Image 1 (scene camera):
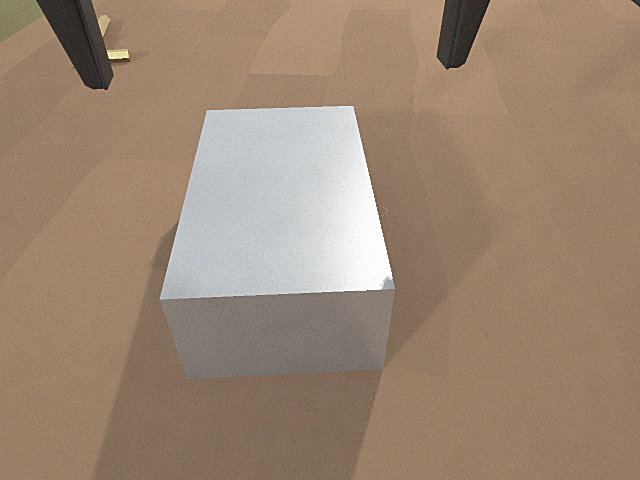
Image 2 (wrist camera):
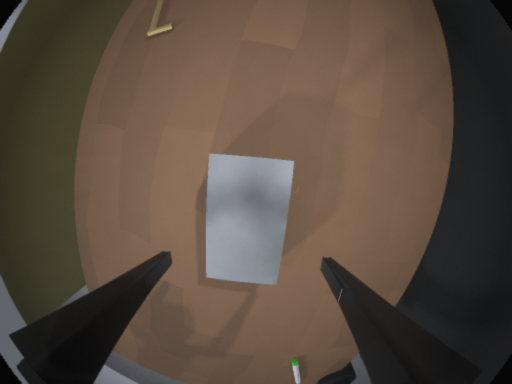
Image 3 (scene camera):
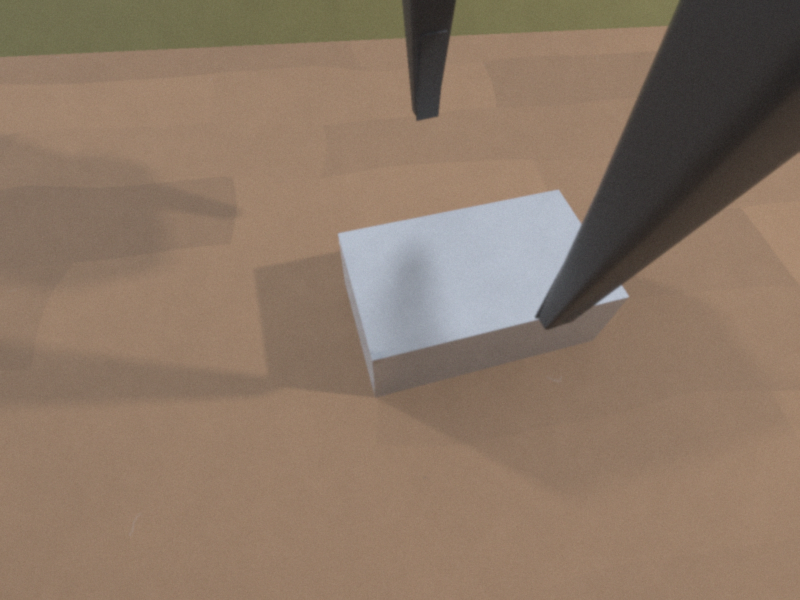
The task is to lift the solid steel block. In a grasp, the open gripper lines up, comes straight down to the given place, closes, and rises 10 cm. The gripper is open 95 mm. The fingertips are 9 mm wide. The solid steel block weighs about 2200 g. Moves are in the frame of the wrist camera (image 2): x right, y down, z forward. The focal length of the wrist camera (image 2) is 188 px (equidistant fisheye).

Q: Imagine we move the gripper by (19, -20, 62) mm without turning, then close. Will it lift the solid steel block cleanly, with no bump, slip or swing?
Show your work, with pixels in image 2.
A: Open fingertips: (217, 215) and (319, 217)
Their height above the table: 17 mm
Way in: a finger hits the solid steel block at (212, 228).
Answer: No.
